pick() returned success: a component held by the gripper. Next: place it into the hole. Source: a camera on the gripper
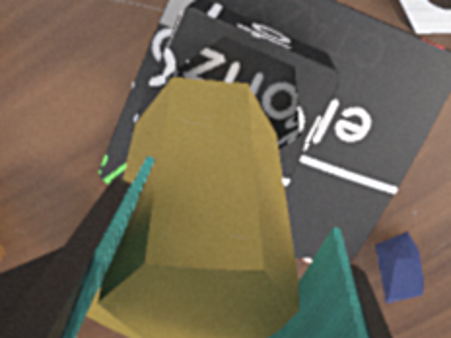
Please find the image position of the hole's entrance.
(233,107)
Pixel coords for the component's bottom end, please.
(206,130)
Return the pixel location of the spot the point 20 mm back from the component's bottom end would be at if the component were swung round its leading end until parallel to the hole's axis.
(190,179)
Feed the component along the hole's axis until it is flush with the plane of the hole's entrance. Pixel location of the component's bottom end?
(209,119)
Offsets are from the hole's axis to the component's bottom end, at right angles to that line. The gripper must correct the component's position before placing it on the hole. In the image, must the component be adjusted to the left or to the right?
To the right
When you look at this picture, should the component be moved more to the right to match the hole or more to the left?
right
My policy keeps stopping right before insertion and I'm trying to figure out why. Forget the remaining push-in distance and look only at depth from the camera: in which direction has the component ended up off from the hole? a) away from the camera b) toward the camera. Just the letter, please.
a
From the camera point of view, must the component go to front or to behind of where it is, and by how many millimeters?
To front, 4 mm
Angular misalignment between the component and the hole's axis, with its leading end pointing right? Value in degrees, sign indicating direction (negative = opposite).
-8
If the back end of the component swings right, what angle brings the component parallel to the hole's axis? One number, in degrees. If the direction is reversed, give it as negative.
-8
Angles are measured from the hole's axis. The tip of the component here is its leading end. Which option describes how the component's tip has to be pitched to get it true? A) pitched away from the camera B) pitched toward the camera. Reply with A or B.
A
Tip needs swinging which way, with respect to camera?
Away from the camera.
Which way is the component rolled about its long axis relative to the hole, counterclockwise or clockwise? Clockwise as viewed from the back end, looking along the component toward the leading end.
Counterclockwise
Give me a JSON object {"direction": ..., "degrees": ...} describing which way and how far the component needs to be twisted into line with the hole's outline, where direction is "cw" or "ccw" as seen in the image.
{"direction": "cw", "degrees": 18}
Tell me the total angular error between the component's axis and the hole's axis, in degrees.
17°
